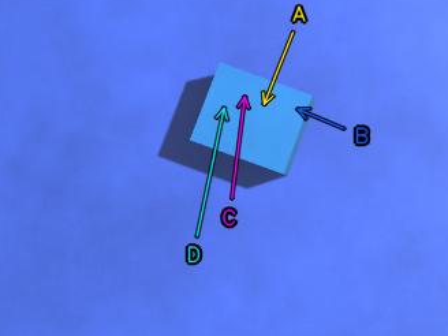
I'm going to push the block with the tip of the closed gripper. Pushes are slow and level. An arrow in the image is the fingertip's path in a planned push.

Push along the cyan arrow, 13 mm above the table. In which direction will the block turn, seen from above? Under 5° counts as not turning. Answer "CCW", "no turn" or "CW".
CW
